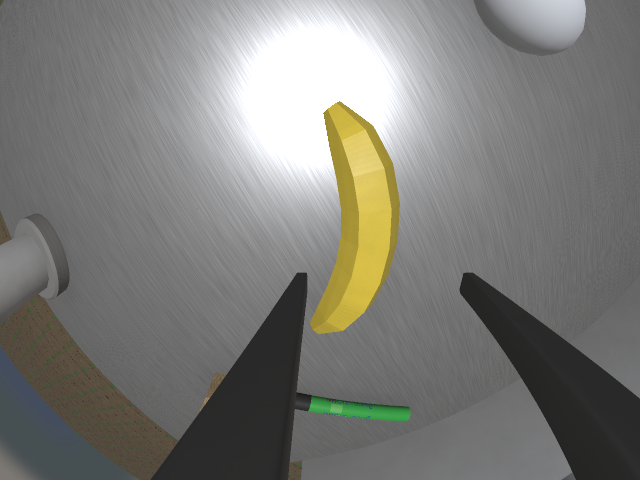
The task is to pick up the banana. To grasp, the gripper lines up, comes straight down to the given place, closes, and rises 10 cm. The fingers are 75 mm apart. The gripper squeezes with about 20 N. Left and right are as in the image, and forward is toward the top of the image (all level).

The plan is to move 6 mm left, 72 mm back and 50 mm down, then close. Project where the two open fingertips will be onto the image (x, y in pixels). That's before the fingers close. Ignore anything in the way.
(304, 334) and (403, 333)

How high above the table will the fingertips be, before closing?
4 mm

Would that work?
No.
